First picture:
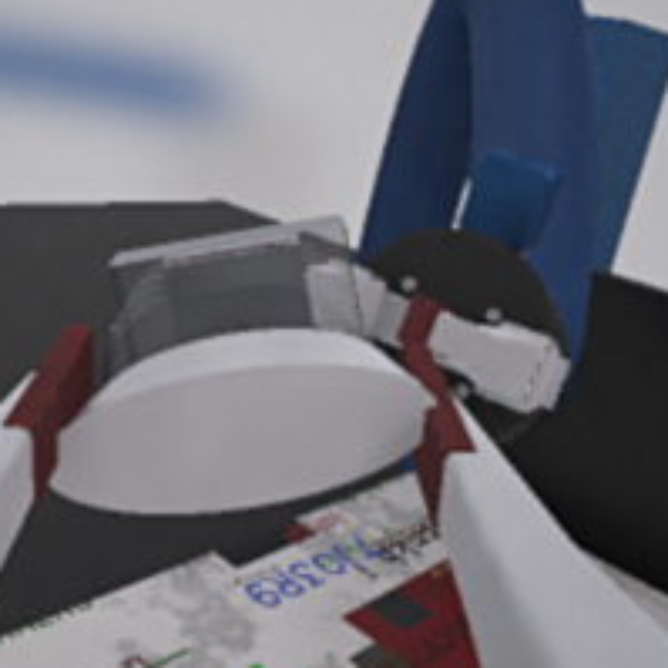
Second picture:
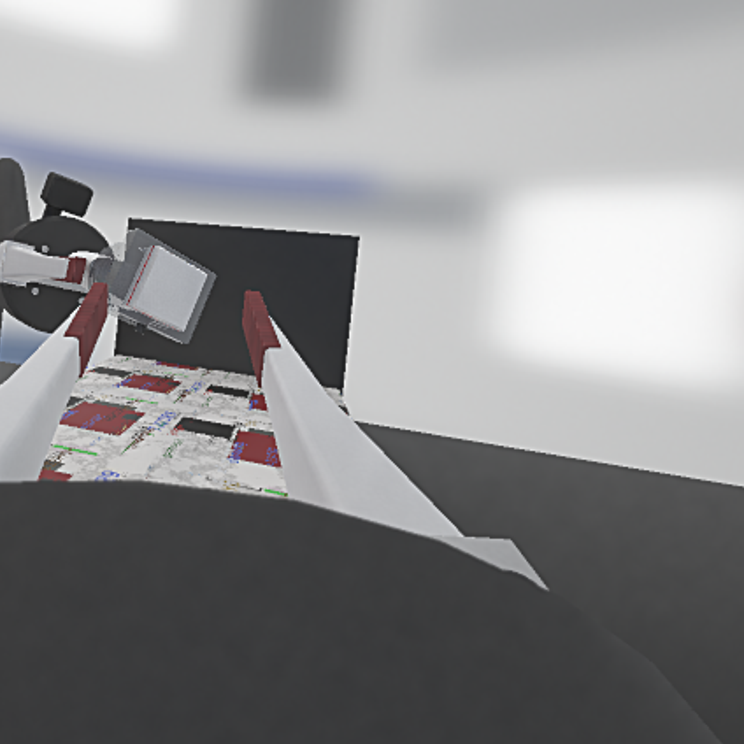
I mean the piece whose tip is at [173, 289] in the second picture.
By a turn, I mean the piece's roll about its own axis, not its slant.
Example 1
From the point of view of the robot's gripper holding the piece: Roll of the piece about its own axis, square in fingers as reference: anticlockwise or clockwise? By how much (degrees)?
13 degrees anticlockwise
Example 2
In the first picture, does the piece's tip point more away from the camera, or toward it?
away
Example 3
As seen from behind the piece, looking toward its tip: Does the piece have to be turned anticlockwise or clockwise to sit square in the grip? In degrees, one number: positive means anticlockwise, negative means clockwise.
-13
